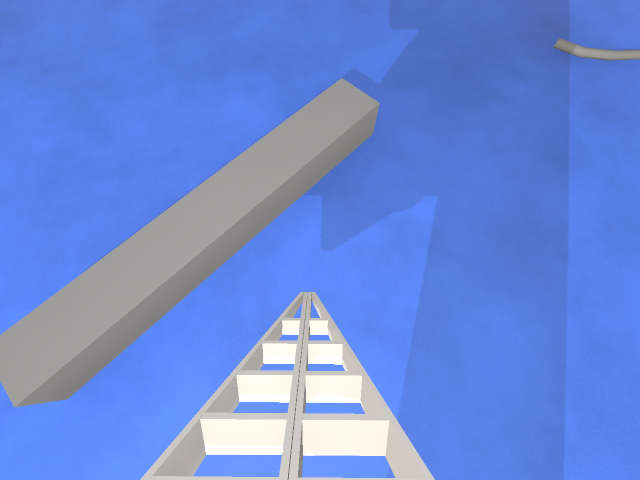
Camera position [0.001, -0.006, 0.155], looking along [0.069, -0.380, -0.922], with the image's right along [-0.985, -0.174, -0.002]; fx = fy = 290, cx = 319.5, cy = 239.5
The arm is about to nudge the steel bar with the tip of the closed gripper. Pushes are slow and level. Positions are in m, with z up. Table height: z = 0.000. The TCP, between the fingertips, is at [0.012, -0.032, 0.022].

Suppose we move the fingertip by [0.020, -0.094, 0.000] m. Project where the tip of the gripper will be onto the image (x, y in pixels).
[304, 134]

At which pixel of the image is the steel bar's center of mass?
[224, 215]

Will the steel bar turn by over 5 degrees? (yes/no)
yes
